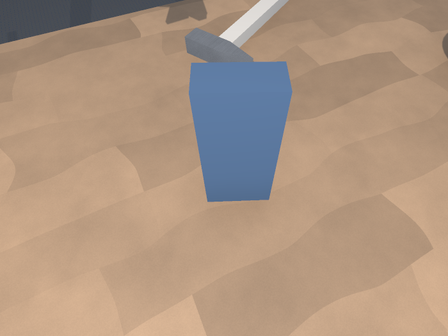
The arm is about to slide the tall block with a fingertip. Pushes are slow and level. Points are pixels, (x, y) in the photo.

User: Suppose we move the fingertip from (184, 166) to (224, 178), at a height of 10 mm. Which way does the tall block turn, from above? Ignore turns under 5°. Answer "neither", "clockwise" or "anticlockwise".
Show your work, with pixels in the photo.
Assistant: In the photo, it goes mostly right.
The center of mass is at (238, 146). Projected to the push's height, it's at (237, 182).
The push's line passes through the center of mass.
Pushing right, through the center of mass, slides it with almost no turn.
Answer: neither
